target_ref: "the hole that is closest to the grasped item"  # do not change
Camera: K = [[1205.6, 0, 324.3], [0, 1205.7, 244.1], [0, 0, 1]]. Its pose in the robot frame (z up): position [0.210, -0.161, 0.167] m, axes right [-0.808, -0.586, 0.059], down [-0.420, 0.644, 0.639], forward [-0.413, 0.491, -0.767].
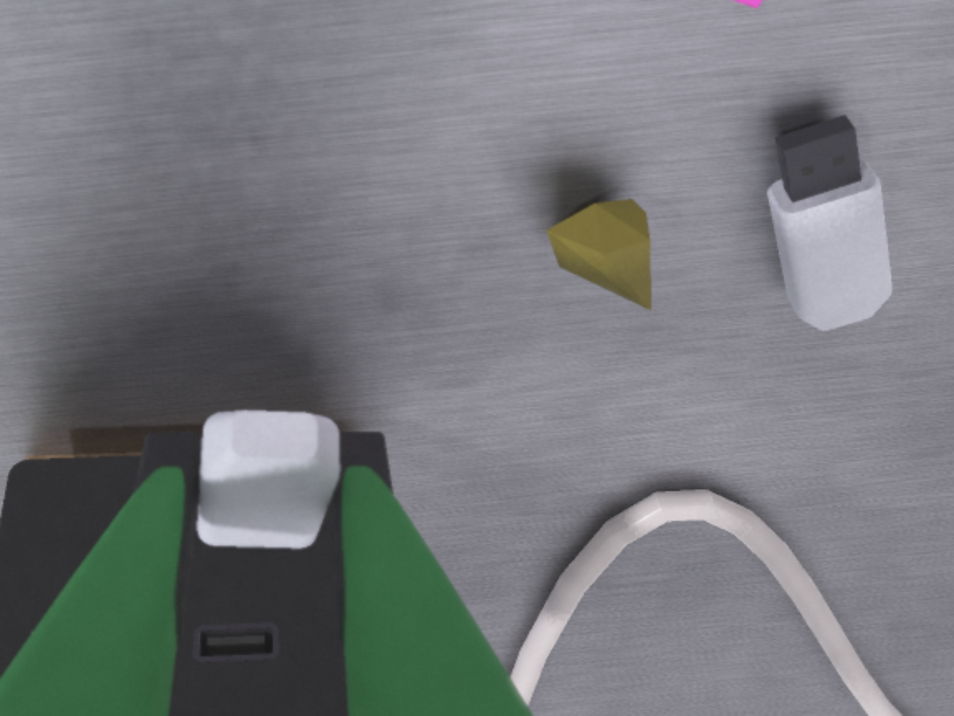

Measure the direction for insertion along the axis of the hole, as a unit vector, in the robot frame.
[-0.57, 0.82, 0.00]
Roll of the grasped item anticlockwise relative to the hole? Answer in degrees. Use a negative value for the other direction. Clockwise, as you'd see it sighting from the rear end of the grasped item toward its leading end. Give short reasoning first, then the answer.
Across its leading end, its midline runs from (214,535) to (291,537)
Matched to the hole, that would run from (214,536) to (291,536)
So it's rolled about 2° clockwise
Answer: -2
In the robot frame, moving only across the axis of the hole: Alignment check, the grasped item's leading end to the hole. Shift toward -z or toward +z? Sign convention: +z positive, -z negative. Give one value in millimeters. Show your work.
Move to the right ≈ -3.4 mm, along [-0.82, -0.57, -0.03]
Move away from the viewer ≈ -1.6 mm, along [0.02, 0.02, -1.00]
z: -3.4 × -0.03 + -1.6 × -1.0 = 1.7 mm
Answer: +1.7
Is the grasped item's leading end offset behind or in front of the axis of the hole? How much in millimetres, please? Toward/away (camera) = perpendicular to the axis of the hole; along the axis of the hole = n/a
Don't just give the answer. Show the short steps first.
Leading end at (253,536), hole at (236,642)
Gap along the axis ≈ 26.5 mm
Pushed straight in, it lands at (256,632)
Its miss has a component of 8.4 px away from the viewer
Scale that way ≈ 5.25 px/mm
Offset = 8.4 / 5.25 = 1.6 mm
Answer: behind, 1.6 mm
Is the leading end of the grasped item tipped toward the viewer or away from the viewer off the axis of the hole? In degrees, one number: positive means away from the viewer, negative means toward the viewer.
+21
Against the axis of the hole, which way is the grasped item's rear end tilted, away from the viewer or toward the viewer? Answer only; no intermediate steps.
toward
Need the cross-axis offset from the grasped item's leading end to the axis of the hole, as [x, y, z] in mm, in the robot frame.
[2.8, 1.9, 1.7]
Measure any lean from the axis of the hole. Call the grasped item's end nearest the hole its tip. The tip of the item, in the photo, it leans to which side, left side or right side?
left
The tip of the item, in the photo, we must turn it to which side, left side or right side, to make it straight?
right
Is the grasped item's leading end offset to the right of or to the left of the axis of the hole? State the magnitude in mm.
right, 3.4 mm
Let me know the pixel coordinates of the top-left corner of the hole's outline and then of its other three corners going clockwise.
(199,630), (272,627), (273,653), (198,656)
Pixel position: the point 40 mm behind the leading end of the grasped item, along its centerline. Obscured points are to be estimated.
(271,449)
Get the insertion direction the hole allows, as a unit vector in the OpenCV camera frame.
[-0.02, 0.77, 0.64]
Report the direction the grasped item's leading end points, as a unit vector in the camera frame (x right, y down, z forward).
[-0.11, 0.49, 0.87]
